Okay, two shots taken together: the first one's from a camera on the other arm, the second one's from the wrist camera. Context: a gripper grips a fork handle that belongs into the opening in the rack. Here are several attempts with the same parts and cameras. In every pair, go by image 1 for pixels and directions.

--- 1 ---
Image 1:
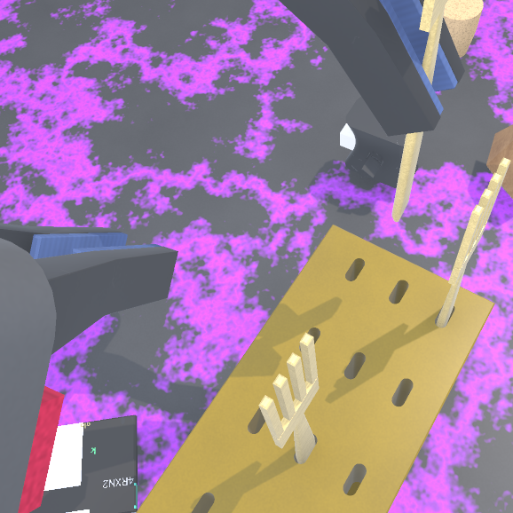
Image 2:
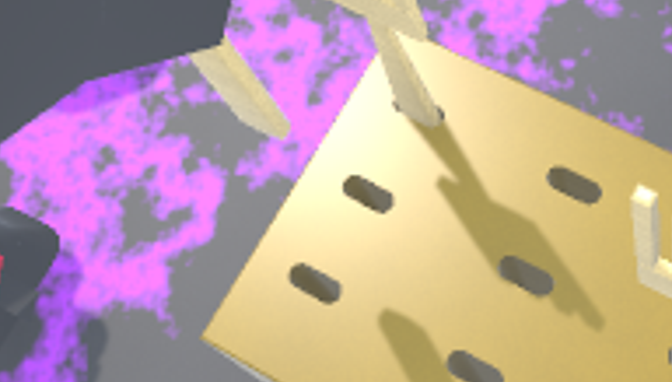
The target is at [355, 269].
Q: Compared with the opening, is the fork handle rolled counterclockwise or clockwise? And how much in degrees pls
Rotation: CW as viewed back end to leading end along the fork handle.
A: 5° counterclockwise
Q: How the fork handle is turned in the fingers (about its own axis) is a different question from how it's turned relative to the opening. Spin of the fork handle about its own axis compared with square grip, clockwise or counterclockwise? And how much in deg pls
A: 0°

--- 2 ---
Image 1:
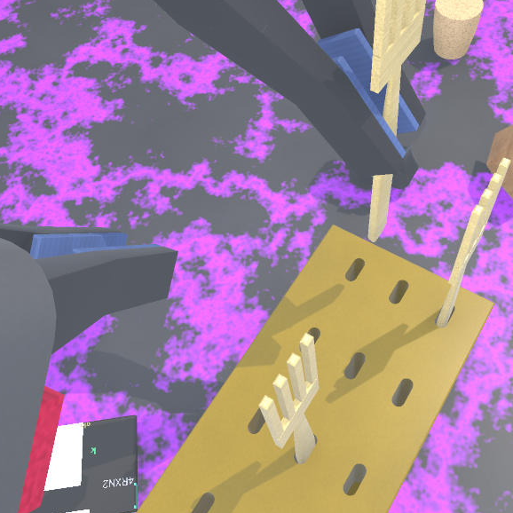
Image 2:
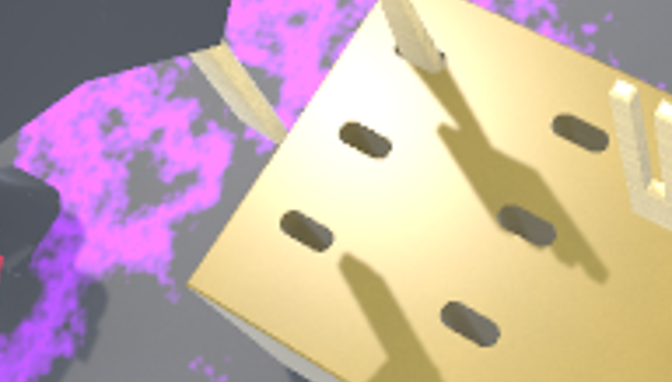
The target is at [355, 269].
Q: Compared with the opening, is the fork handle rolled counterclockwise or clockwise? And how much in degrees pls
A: 2° clockwise
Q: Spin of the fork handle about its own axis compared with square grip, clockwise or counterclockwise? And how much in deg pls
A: 9° clockwise

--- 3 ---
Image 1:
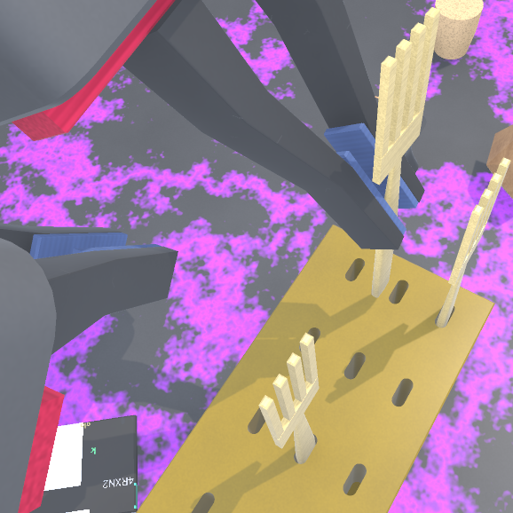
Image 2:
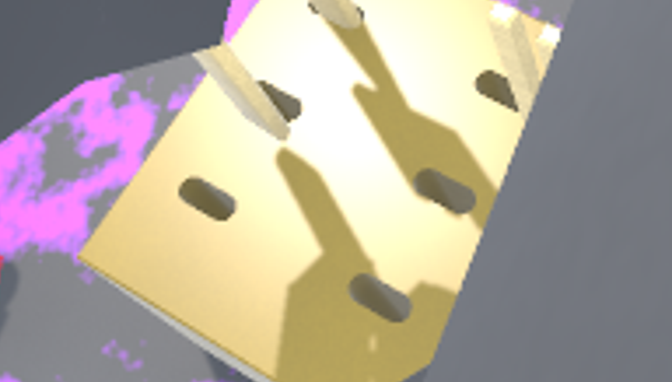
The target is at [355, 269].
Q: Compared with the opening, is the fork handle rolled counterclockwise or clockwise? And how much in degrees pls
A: 4° clockwise
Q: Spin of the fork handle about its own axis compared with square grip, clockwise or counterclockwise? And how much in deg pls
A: 11° clockwise
